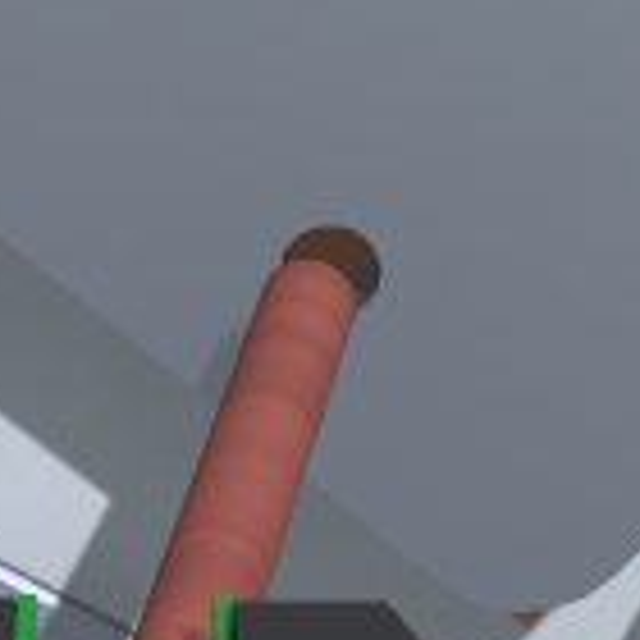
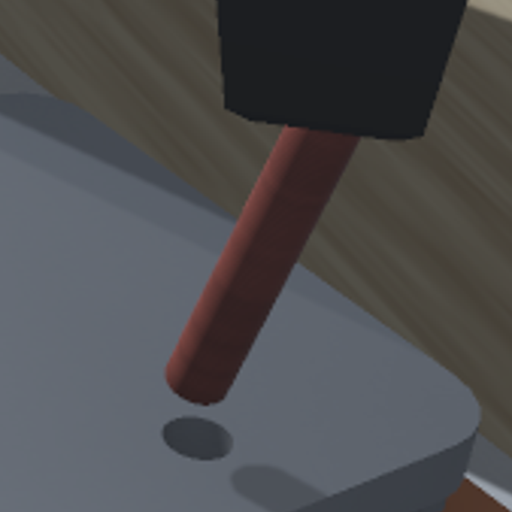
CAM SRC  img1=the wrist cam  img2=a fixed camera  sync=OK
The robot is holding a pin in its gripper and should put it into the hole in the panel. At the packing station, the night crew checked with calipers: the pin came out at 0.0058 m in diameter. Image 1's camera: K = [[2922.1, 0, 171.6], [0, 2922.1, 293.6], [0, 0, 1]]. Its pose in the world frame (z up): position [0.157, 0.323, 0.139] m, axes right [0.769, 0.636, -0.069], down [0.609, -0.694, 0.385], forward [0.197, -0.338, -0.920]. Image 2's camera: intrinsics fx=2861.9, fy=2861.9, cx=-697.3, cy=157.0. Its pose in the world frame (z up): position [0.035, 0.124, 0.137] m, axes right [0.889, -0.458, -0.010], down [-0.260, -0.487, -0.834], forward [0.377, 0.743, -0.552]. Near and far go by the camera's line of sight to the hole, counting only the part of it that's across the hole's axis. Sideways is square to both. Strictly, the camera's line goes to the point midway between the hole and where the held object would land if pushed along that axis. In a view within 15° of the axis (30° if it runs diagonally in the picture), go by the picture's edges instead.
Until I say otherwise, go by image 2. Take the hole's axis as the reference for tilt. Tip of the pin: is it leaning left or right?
Left.
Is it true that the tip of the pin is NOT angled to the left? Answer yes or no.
no
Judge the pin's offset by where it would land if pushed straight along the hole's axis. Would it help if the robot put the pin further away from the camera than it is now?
Yes
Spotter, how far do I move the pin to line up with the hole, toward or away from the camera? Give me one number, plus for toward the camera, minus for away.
-1.0 mm
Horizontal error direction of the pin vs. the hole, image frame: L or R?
L
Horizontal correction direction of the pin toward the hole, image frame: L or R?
R
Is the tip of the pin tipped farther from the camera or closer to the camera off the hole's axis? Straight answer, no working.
Farther
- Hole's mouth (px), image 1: [330, 272]
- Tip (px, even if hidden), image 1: [312, 294]
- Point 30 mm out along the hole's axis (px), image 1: [319, 487]
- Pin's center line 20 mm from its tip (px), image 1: [243, 492]
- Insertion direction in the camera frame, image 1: [0.07, -0.38, 0.92]
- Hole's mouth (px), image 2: [197, 438]
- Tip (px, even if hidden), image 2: [193, 385]
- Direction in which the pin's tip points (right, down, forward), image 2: [-0.10, 0.69, 0.72]
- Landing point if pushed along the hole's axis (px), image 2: [182, 441]
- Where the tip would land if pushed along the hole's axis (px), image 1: [314, 253]
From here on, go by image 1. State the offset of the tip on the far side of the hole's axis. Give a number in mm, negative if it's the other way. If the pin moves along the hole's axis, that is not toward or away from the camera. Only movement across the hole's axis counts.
-1.2
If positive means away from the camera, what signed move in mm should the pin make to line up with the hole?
+1.2 mm
